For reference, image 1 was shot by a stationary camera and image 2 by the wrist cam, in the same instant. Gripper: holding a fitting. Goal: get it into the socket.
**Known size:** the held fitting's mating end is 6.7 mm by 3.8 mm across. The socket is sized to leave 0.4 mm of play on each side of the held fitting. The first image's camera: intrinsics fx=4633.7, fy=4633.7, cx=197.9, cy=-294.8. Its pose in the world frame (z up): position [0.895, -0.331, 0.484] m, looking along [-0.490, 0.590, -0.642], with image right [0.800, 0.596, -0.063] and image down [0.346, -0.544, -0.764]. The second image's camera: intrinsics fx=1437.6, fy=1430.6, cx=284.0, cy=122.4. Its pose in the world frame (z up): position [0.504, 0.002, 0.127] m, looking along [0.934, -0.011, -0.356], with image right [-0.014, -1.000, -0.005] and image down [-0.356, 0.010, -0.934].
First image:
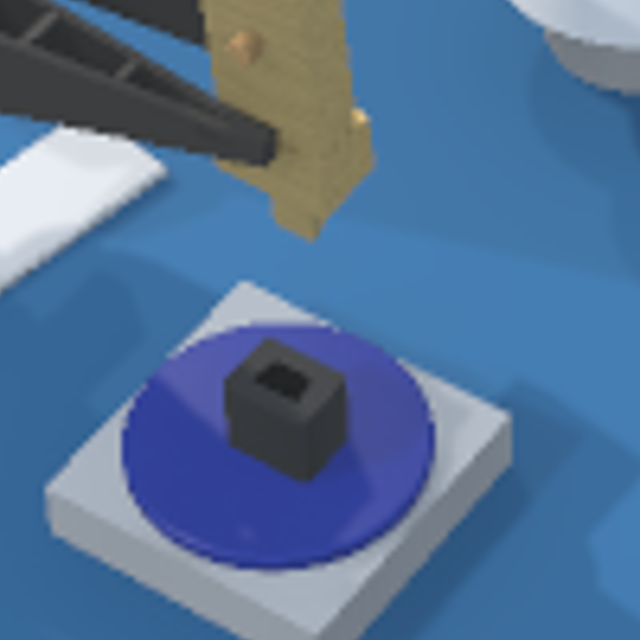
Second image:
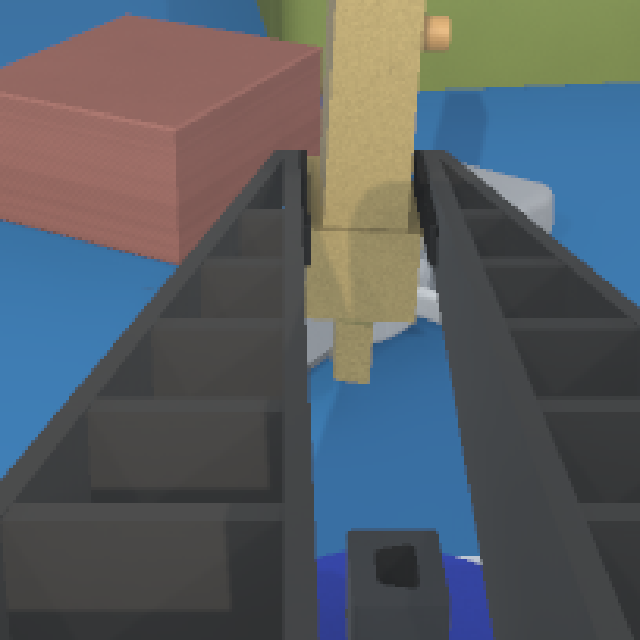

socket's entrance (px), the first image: (284, 380)
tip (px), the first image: (302, 224)
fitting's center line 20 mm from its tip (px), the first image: (287, 116)
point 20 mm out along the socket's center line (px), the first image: (276, 276)
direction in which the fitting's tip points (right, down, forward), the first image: [0.11, 0.75, 0.65]
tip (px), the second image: (350, 367)
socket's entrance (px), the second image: (396, 566)
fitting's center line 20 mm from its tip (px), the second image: (361, 195)
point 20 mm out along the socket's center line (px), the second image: (401, 411)
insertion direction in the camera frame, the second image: [0.01, 0.93, 0.36]
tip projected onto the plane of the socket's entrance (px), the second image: (347, 564)
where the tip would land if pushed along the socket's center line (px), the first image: (311, 355)

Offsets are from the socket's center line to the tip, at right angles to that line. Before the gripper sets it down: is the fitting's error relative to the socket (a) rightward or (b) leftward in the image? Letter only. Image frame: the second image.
b

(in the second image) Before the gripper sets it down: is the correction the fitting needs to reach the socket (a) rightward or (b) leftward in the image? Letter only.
a

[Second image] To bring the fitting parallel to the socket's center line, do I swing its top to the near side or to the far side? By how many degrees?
1° to the far side

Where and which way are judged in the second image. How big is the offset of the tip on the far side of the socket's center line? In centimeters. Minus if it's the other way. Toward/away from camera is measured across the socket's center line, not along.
0.0

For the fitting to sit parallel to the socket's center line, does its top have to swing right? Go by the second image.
no

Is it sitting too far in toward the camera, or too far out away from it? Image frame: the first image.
Too far out away from it

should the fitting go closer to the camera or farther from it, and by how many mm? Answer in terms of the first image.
closer to the camera, 4 mm
